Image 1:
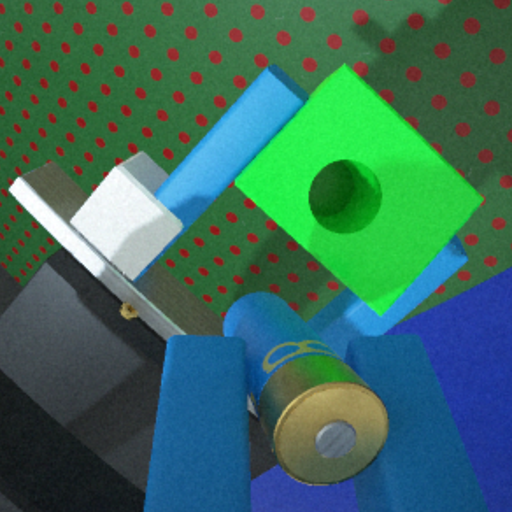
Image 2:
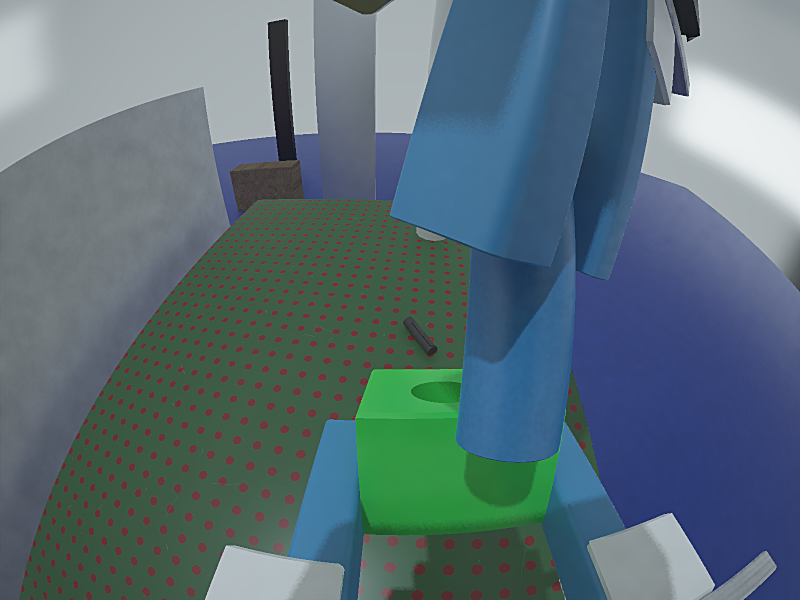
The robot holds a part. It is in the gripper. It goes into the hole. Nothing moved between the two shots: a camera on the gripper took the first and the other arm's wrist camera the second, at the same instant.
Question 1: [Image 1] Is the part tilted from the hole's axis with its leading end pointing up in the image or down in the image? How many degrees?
2 degrees down

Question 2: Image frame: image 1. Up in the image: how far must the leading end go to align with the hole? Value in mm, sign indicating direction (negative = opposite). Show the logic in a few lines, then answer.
Leading end at (258, 326), hole at (345, 196)
Gap along the axis ≈ 2.3 mm
Pushed straight in, it lands at (258, 322)
Its miss has a component of 125.0 px down in the image
Scale that way ≈ 4.88 px/mm
Offset = 125.0 / 4.88 = 25.6 mm
=> 25.6
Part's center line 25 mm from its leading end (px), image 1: (286, 368)
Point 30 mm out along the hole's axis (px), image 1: (382, 215)
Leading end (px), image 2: (506, 444)
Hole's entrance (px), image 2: (444, 391)
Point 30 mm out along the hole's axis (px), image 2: (446, 254)
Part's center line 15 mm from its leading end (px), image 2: (519, 334)
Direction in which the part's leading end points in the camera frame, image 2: [-0.08, 0.99, -0.07]
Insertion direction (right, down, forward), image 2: [0.00, 1.00, 0.06]
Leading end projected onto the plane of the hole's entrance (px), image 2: (505, 459)
